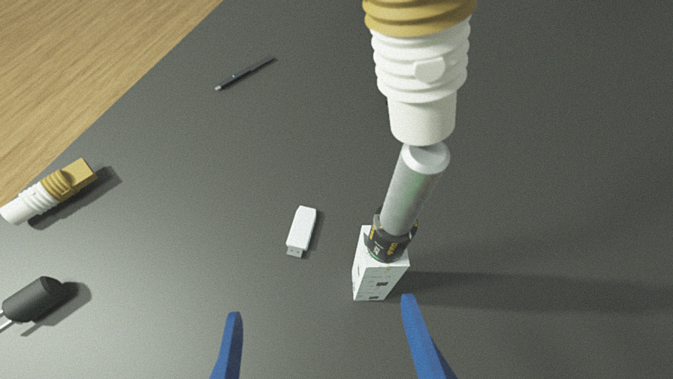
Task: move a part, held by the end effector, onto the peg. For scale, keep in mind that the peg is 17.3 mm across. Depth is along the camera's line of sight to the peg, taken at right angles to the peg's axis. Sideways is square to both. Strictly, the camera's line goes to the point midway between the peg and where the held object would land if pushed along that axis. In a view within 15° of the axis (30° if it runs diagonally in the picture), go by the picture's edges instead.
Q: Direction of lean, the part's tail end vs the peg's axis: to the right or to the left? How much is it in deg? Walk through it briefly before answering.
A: Lower end at (422, 124)
30 mm back along its center line: (419, 45)
If it were straight, that would be at (447, 57)
The difference has a component of 31.2 px to the left
At about 3.54 px/mm, that's 31.2 / 3.54 = 8.8 mm
Its tail end leans asin(8.8 / 30) = 17° that way, so its lower end points to the right
So: left, 17°
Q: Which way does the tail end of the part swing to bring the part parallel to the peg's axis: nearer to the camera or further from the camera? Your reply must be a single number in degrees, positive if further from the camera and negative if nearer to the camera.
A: -7
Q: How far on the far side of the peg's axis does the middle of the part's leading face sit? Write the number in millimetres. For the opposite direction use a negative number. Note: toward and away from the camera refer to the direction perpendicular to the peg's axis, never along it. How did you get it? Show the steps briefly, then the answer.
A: Lower end at (422, 124), peg at (427, 150)
Gap along the axis ≈ 4.5 mm
Pushed straight on, it lands at (419, 132)
Its miss has a component of 14.0 px further from the camera
Scale that way ≈ 2.22 px/mm
Offset = 14.0 / 2.22 = 6.3 mm
So: 6.3
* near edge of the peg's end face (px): (421, 164)
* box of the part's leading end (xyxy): [391, 105, 454, 145]
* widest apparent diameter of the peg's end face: 38 px
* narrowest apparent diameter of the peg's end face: 30 px
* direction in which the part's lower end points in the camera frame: [0.22, 0.66, 0.72]
